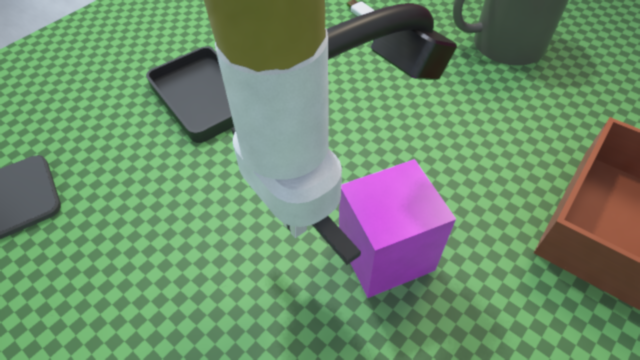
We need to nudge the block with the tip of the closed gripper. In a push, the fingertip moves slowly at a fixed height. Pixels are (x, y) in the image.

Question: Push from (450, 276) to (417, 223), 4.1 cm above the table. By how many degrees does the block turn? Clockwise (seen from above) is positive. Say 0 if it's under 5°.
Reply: -41
